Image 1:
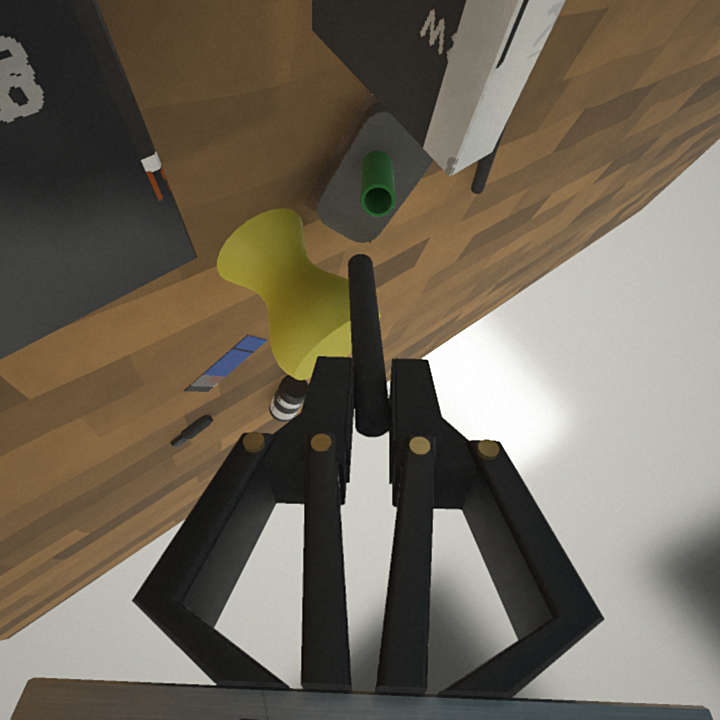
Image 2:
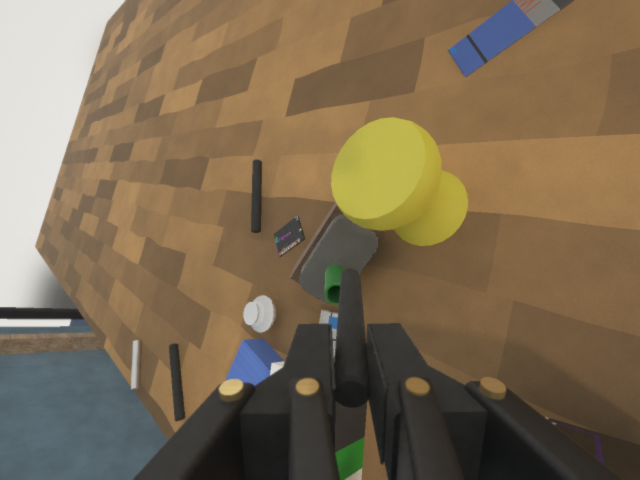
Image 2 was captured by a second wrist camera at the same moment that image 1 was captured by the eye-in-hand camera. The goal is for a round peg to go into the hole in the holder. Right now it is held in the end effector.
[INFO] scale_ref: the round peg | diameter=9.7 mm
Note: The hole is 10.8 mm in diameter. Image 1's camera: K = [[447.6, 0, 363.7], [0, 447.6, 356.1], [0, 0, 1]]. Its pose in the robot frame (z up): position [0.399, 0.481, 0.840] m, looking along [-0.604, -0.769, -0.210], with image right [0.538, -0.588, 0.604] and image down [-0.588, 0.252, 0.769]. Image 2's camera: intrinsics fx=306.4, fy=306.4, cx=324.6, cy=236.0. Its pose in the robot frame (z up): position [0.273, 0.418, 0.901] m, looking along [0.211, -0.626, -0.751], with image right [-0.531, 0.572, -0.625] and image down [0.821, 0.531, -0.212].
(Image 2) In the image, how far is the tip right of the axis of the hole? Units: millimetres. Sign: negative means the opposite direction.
+8.4

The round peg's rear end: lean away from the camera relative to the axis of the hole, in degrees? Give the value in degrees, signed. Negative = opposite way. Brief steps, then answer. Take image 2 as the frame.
If it were straight, the round peg would be seen about 22° from end-on
It's seen about 22° from end-on
Its rear end leans 22 - 22 = 0°
Final answer: 0

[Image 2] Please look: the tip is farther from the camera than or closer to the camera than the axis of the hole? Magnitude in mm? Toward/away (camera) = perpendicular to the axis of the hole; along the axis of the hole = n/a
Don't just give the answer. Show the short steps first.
Image 2: tip at (350, 277), hole at (336, 294)
Image 1: tip at (360, 263), hole at (378, 200)
Let g be the gap along the axis, d the offset away from image 2's camera, and s the offset to the right in image 2
s ≈ 8.4 mm
In image 2 it looks -8.0 mm out along the axis: 0.42 g + 0.91 d - 0.05 s = -8.0
In image 1 it looks 22.6 mm out along the axis: 0.44 g - 0.9 d + 0.06 s = 22.6
Solving: g = 17.1 mm, d = -16.2 mm
Final answer: Closer, 16.2 mm
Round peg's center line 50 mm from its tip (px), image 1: (367, 354)
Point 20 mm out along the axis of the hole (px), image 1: (378, 227)
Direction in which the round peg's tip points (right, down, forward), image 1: [-0.05, -0.70, 0.71]
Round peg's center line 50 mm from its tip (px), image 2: (350, 332)
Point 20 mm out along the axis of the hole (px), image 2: (337, 311)
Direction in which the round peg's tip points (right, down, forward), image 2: [0.08, -0.25, 0.97]
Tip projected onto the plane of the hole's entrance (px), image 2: (348, 265)
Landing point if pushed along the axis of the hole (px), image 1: (361, 240)
